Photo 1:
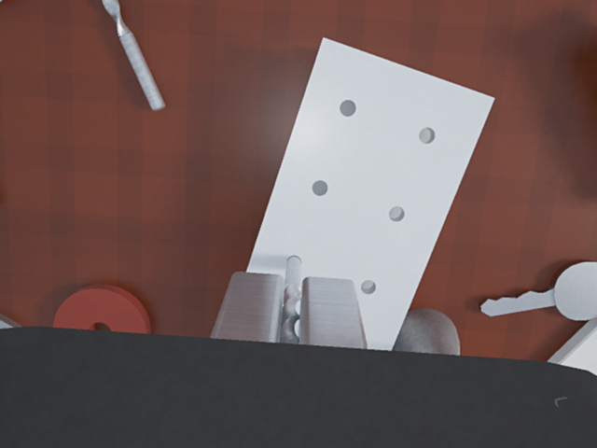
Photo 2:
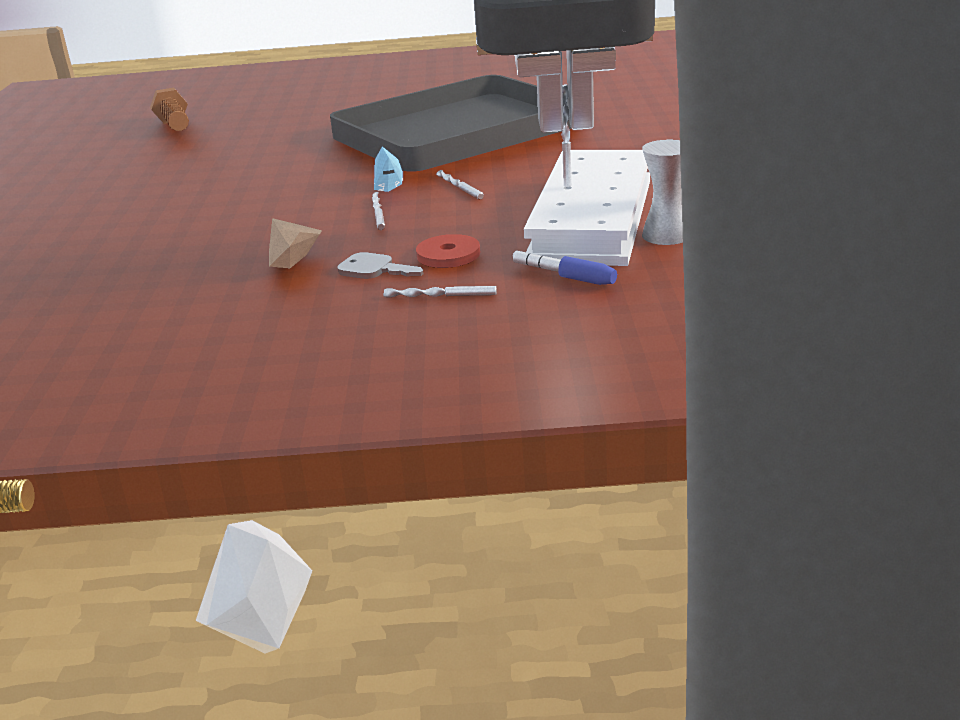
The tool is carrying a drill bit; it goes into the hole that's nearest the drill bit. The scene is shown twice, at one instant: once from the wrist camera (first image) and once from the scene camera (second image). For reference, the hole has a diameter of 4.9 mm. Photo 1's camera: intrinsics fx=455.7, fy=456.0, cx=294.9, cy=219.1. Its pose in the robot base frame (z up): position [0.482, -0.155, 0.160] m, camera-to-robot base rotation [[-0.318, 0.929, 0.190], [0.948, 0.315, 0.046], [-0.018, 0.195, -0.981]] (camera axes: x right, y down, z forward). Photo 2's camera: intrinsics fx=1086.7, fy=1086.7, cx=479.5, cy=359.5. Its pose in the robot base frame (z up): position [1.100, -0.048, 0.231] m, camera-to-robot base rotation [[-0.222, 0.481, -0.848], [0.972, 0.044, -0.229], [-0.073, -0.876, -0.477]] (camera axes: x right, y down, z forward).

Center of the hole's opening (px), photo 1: [293, 262]
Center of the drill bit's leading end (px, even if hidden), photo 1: [294, 263]
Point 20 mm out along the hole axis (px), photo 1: [292, 283]
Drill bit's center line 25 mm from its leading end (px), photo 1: [292, 290]
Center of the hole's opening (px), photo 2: [567, 187]
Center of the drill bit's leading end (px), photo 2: [567, 186]
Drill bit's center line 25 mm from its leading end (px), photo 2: [566, 143]
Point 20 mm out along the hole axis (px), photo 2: [566, 153]
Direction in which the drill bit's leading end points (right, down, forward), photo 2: [0.07, 0.88, 0.47]
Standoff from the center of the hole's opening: 1.0 mm
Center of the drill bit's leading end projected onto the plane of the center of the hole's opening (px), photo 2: [567, 187]
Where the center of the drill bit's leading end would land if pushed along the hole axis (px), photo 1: [294, 262]
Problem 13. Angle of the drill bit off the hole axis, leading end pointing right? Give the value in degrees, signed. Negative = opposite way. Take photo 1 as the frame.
0
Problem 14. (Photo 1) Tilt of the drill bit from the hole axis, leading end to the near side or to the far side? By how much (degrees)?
0°
